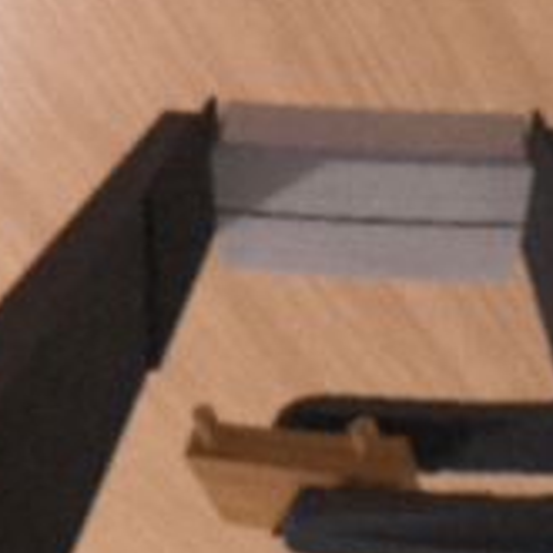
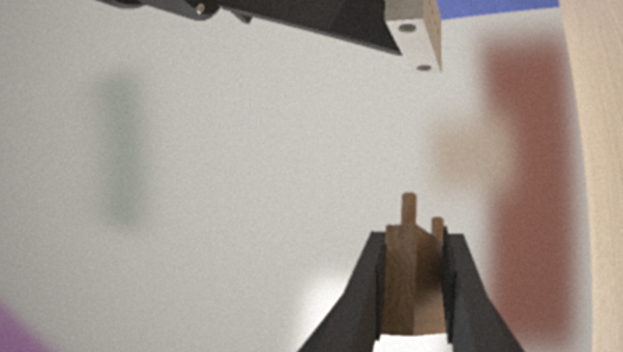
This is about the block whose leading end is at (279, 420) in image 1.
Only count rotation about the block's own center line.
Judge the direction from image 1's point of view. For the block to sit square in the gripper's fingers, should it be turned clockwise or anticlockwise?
Anticlockwise

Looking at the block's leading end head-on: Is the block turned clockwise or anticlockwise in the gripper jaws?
Clockwise

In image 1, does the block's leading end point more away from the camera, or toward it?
Toward

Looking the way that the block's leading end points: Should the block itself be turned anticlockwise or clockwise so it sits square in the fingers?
Clockwise

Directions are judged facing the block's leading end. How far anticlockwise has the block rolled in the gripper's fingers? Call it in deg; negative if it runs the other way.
-19
